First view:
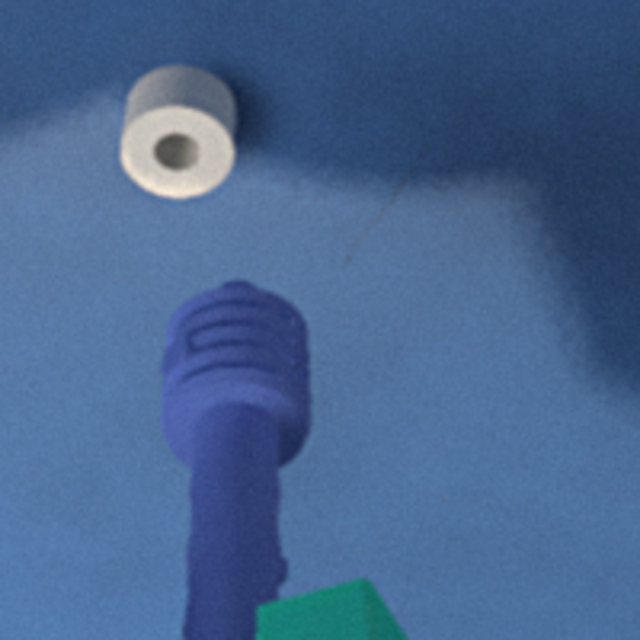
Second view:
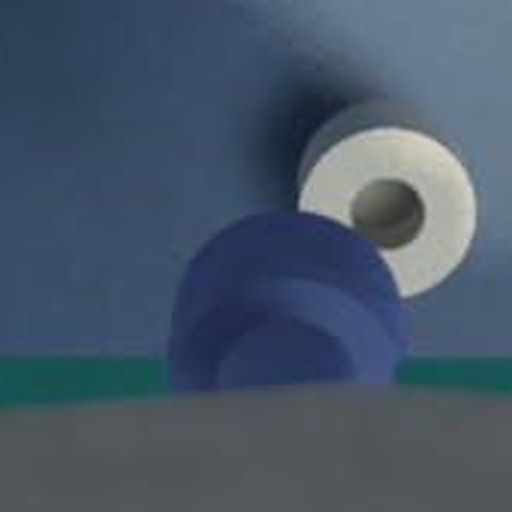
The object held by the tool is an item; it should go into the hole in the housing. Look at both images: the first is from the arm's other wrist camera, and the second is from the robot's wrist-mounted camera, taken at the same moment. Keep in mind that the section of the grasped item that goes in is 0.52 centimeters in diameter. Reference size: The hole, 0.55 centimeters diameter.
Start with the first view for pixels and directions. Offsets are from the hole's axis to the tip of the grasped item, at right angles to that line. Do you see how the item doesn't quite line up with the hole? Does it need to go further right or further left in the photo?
It needs to go further left.
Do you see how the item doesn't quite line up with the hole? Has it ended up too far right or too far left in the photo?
It's ended up too far right.
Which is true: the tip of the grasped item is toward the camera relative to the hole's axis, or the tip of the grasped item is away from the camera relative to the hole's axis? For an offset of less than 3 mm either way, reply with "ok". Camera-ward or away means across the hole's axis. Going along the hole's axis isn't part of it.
ok
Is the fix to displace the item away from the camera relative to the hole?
Yes
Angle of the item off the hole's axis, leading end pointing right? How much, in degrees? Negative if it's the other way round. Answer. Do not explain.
-1
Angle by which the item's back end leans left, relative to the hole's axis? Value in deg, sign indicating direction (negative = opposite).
-1
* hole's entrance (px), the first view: x=177, y=152
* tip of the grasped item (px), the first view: x=238, y=298
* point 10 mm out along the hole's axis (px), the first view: x=171, y=207
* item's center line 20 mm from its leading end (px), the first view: x=235, y=445
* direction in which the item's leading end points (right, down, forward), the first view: [-0.01, -0.60, 0.80]
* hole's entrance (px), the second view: x=387, y=214
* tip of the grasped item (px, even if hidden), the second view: x=288, y=292
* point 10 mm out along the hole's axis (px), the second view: x=394, y=254
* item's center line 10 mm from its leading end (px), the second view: x=288, y=342
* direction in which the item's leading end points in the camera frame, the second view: [0.01, -0.29, 0.96]
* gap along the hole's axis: 25.8 mm
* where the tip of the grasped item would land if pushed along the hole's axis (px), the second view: x=284, y=184
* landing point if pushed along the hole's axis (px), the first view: x=245, y=146
